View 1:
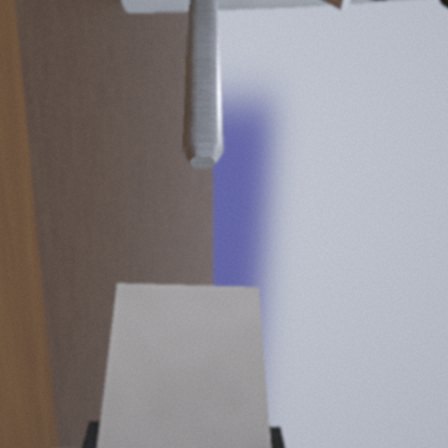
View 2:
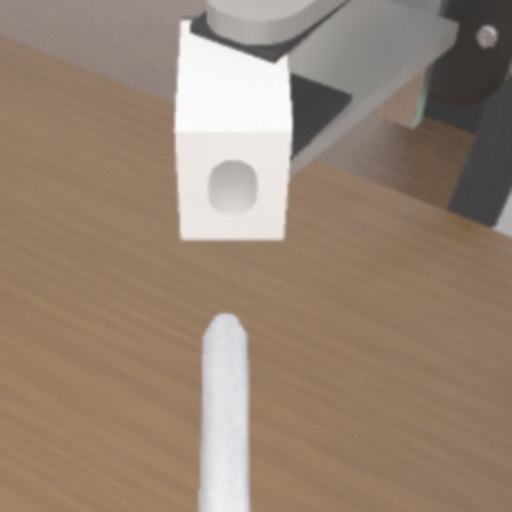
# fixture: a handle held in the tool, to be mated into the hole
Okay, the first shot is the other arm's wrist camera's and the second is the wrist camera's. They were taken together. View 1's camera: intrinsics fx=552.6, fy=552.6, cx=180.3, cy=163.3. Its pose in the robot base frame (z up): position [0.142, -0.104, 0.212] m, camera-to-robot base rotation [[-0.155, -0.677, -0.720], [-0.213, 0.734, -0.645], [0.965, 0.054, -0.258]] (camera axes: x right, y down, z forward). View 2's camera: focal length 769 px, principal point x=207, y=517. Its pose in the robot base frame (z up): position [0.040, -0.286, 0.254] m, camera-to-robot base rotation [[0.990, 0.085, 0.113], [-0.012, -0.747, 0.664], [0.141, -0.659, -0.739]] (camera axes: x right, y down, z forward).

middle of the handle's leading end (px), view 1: x=202, y=162
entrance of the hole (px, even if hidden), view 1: x=187, y=315
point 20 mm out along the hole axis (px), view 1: x=189, y=222
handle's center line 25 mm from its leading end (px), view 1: x=202, y=90
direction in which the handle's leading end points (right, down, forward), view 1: [-0.03, 0.73, -0.68]
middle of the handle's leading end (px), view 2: x=225, y=326
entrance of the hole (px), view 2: x=232, y=188
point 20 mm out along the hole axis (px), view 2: x=233, y=263
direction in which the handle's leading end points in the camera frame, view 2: [0.02, -0.86, 0.52]
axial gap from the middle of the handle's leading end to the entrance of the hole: 37.5 mm
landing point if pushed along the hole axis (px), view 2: x=225, y=176
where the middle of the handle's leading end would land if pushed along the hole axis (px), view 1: x=202, y=319
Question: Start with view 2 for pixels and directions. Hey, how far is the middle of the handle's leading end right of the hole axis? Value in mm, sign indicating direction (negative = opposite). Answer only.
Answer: -1.2
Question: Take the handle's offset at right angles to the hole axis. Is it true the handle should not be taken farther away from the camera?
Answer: No
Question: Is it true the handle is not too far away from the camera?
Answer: Yes
